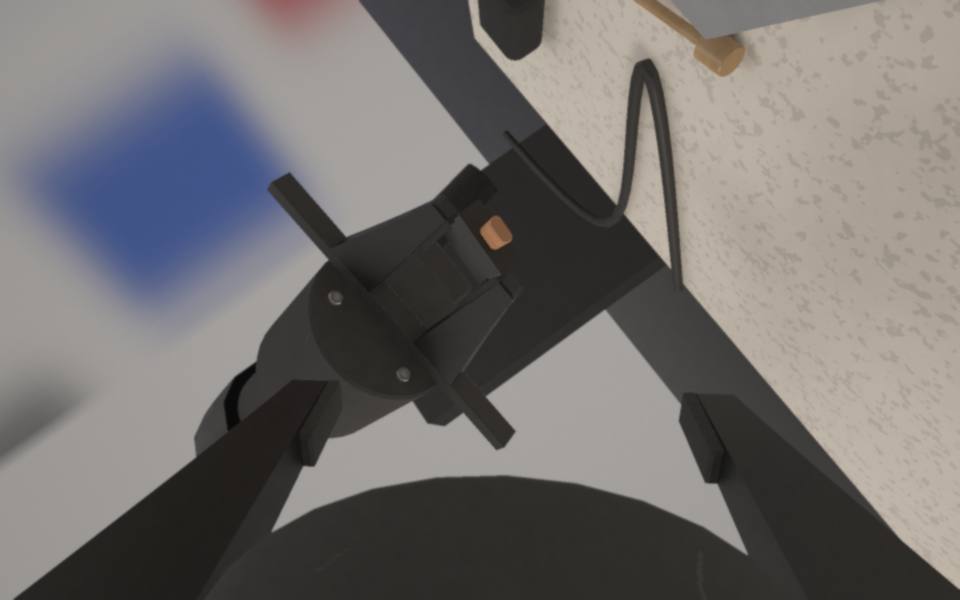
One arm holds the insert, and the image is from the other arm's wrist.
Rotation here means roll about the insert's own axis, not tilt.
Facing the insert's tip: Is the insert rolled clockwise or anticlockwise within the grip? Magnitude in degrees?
clockwise, 5°
